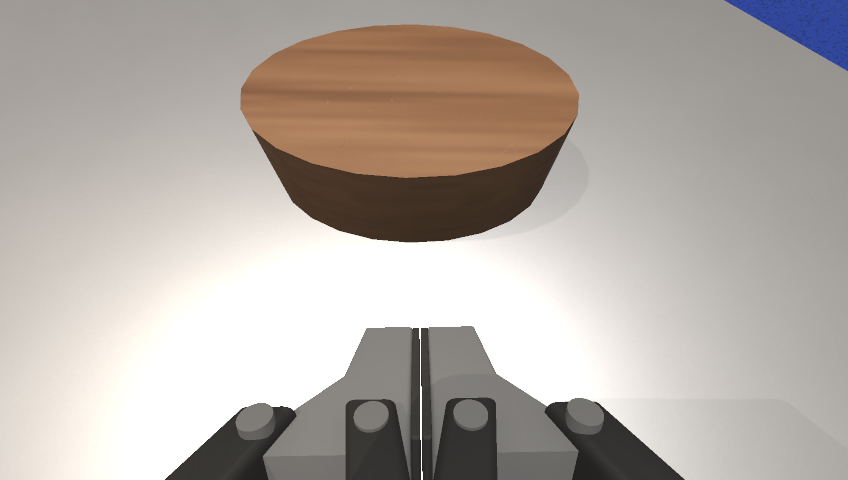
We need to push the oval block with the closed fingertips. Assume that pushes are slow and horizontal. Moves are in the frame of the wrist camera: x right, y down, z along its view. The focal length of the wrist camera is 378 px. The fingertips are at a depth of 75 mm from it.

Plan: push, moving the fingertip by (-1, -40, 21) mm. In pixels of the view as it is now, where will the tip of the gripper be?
(416, 173)

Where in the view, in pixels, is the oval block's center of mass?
(411, 135)

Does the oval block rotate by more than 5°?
No.

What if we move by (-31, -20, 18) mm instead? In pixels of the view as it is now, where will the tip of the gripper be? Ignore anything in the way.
(293, 255)

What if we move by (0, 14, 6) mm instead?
(420, 414)
